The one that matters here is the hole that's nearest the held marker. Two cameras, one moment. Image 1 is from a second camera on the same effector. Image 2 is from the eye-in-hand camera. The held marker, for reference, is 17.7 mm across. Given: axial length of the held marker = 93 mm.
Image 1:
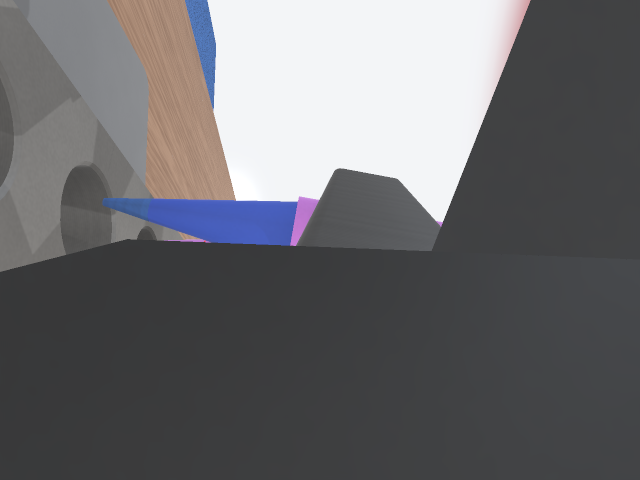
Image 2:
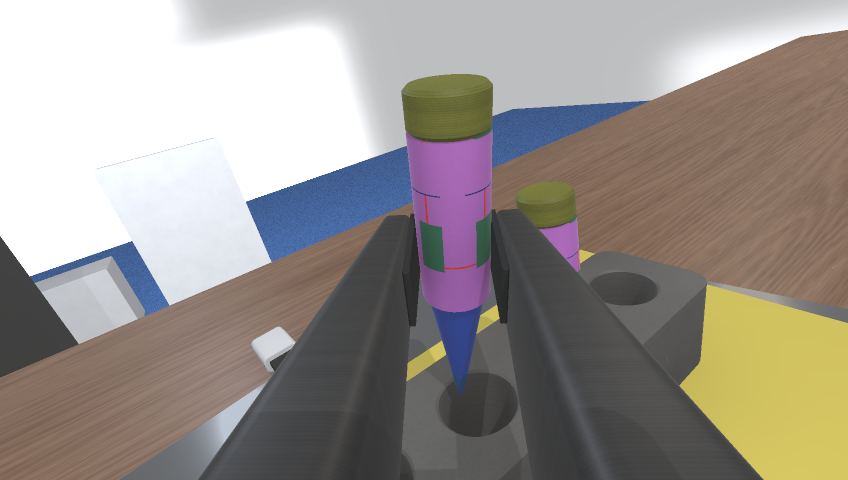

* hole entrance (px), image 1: (92,222)
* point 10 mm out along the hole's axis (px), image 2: (471,376)
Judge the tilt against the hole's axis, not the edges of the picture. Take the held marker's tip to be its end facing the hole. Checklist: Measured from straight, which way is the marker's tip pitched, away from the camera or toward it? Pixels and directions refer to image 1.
The tip is pitched 3° away from the camera.
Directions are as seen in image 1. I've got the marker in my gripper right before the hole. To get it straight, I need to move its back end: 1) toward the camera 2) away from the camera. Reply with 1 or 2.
2
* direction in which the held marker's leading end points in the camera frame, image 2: [0.08, 0.84, 0.53]
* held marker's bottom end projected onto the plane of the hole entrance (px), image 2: (462,399)
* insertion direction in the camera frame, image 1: [-1.00, 0.02, -0.09]
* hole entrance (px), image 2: (476,400)
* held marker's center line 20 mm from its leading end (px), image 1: (195,217)
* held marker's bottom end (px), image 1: (104,201)
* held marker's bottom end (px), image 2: (460,391)
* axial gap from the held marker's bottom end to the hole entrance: 3.3 mm
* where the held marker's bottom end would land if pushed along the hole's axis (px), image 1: (88,202)
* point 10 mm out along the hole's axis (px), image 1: (138,221)
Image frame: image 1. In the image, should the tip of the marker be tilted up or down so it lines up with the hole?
down
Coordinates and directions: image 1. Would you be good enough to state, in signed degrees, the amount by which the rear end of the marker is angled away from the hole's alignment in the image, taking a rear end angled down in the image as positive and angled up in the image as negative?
+11°
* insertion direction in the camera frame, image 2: [0.22, 0.89, 0.40]
